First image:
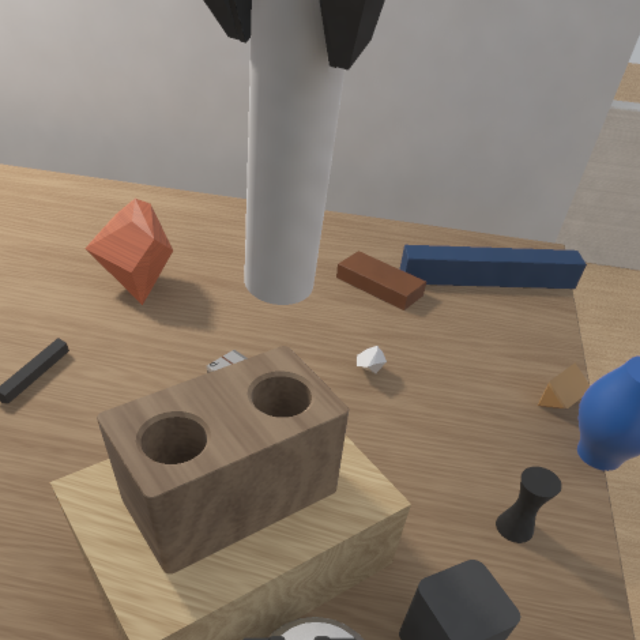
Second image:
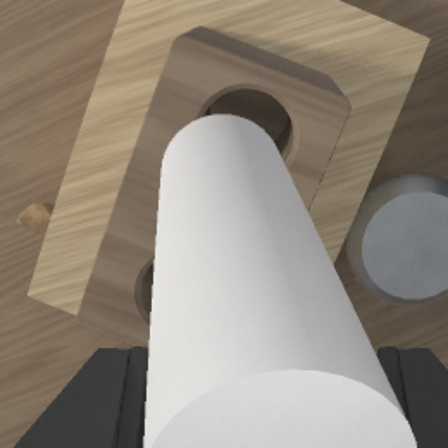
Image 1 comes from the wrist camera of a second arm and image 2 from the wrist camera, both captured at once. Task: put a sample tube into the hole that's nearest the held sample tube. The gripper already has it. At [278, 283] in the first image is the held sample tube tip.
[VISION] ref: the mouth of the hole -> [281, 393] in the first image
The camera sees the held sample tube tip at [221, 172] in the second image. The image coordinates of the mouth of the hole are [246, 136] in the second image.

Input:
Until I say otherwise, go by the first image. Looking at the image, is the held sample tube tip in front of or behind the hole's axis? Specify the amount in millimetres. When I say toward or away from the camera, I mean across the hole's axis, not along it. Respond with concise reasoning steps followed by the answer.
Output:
Tip at [278, 283], hole at [281, 393]
Gap along the axis ≈ 53.4 mm
Pushed straight in, it lands at [276, 387]
Its miss has a component of 6.3 px away from the viewer
Scale that way ≈ 1.44 px/mm
Offset = 6.3 / 1.44 = 4.4 mm
Answer: 4.4 mm behind
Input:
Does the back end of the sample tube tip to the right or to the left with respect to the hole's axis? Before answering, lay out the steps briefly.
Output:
Tip at [278, 283]
50 mm back along its center line: [290, 154]
If it were straight, that would be at [282, 146]
The difference has a component of 8.3 px to the right
At about 3.07 px/mm, that's 8.3 / 3.07 = 2.7 mm
Its back end leans asin(2.7 / 50) = 3° that way, so its tip points to the left
Answer: right
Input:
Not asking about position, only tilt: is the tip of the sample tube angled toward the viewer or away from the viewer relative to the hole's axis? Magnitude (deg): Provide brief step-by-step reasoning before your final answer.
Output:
Tip at [278, 283]
50 mm back along its center line: [290, 154]
If it were straight, that would be at [282, 146]
The difference has a component of 6.7 px toward the viewer
At about 1.27 px/mm, that's 6.7 / 1.27 = 5.3 mm
Its back end leans asin(5.3 / 50) = 6° that way, so its tip points away from the viewer
Answer: 6° away
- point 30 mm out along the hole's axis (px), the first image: [283, 339]
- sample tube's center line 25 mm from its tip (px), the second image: [228, 209]
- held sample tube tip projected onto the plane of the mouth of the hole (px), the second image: [231, 129]
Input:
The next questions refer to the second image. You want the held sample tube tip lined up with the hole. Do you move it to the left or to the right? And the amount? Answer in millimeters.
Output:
4.5 mm right
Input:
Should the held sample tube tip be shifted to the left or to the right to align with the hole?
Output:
right
